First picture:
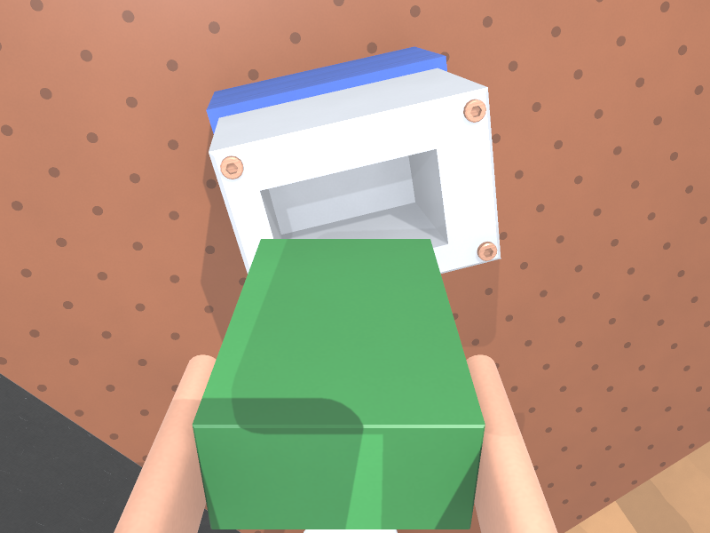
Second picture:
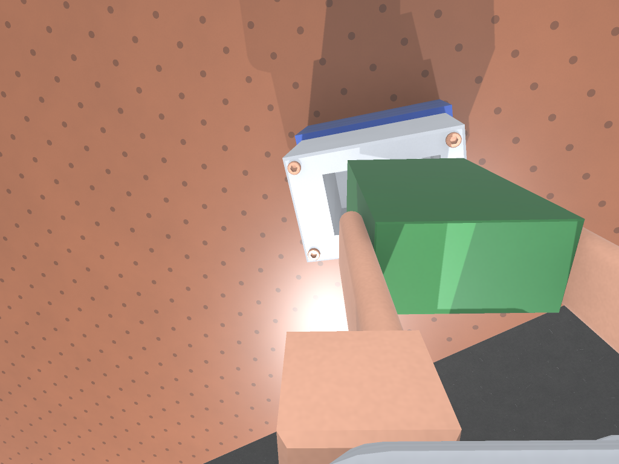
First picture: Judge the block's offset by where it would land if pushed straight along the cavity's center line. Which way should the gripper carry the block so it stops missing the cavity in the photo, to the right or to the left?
It should carry it to the right.

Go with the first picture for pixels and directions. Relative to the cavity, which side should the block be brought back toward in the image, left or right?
Right

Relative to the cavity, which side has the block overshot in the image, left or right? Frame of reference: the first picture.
Left

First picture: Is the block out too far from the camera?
Yes

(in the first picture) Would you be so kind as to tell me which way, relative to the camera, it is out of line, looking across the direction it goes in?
Away from the camera

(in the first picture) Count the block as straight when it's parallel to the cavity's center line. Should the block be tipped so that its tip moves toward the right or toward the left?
Its tip should move toward the left.

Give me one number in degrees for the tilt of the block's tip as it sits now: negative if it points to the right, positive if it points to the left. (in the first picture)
-9°

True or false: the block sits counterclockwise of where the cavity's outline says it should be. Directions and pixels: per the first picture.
False.

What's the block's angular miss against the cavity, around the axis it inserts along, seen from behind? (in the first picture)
11 degrees clockwise

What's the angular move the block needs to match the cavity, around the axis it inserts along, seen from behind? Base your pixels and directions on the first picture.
11 degrees counterclockwise
